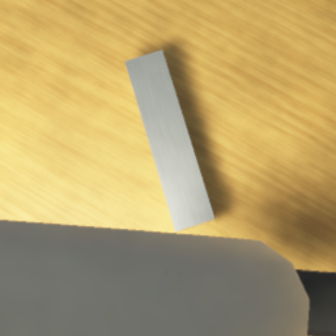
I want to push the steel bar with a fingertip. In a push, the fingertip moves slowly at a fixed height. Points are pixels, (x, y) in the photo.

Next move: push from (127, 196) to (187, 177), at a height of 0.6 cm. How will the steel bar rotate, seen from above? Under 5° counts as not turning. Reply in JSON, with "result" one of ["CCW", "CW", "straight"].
{"result": "CCW"}
